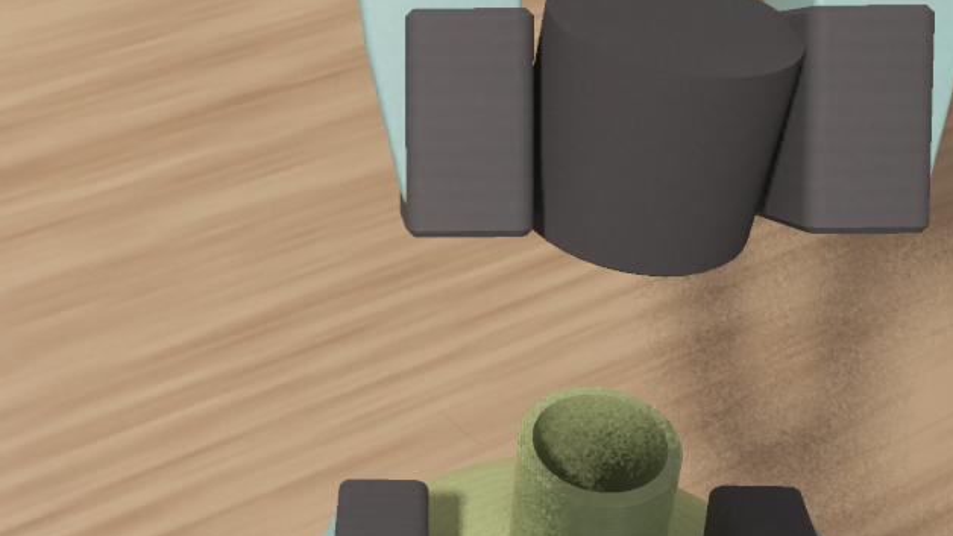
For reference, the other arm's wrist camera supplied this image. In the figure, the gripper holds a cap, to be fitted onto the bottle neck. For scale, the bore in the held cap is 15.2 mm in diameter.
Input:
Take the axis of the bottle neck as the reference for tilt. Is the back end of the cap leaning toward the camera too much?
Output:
No

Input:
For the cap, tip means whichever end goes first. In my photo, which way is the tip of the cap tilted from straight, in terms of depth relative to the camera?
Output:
Toward the camera

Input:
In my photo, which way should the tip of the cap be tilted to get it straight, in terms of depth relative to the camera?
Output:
Away from the camera

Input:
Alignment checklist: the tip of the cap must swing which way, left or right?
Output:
right
